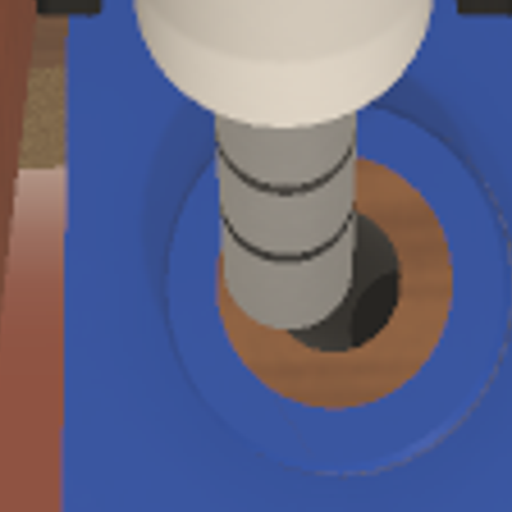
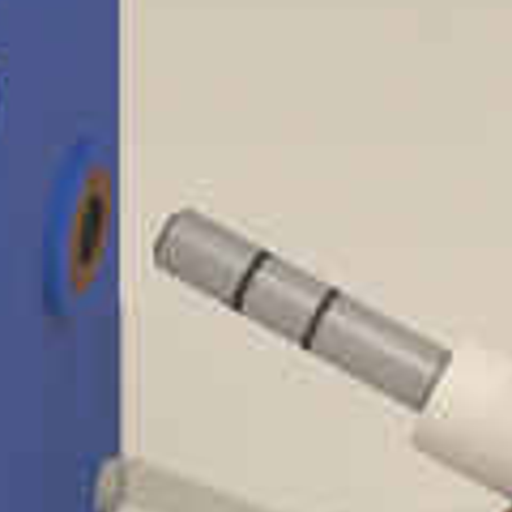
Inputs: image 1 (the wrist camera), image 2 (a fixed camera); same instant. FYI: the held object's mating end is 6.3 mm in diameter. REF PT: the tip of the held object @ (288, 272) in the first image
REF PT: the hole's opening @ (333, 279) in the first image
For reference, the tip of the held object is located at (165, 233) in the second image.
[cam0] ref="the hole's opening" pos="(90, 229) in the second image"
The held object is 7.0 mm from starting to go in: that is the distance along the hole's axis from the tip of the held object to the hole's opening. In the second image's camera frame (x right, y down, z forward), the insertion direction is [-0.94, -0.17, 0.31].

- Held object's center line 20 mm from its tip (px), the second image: (350, 335)
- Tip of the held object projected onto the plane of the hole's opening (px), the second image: (94, 220)
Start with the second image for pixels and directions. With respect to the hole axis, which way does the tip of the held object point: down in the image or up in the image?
Up
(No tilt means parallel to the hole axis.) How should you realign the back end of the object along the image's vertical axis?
Tilt it up
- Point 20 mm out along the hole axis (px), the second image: (294, 267)
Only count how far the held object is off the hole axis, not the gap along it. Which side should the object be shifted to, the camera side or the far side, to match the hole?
The camera side, 1 mm.
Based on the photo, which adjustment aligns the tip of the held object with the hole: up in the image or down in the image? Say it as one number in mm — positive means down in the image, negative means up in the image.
1
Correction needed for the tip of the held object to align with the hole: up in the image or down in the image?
Down
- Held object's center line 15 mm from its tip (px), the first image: (285, 141)
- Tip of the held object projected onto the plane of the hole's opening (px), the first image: (310, 286)
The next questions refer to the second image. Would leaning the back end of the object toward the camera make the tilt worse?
No
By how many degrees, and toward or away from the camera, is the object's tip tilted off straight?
2.0 degrees, toward the camera.
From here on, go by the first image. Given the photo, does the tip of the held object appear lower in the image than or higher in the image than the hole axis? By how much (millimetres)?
0 mm
